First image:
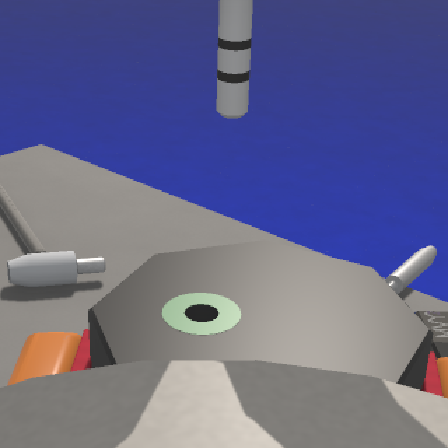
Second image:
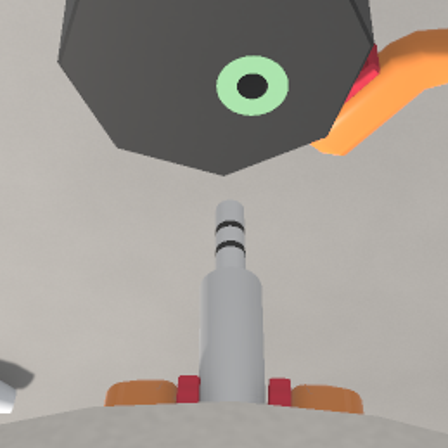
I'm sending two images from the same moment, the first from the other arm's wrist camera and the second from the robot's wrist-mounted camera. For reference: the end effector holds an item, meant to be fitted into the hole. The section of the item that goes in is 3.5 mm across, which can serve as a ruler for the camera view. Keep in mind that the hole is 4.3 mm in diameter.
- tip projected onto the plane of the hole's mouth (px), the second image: (229, 84)
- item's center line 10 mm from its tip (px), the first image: (235, 24)
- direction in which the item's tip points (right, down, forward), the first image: [-0.02, 0.84, 0.55]
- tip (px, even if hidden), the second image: (229, 207)
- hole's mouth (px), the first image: (201, 313)
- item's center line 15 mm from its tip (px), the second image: (230, 295)
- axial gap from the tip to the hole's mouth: 25.1 mm
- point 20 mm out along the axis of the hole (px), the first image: (205, 162)
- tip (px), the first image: (231, 114)
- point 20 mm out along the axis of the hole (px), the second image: (254, 182)
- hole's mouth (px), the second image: (252, 86)
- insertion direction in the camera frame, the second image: [0.01, -0.77, 0.64]
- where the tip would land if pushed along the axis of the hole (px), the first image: (223, 306)

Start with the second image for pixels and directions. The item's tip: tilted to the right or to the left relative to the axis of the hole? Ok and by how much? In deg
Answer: 0.2 degrees left
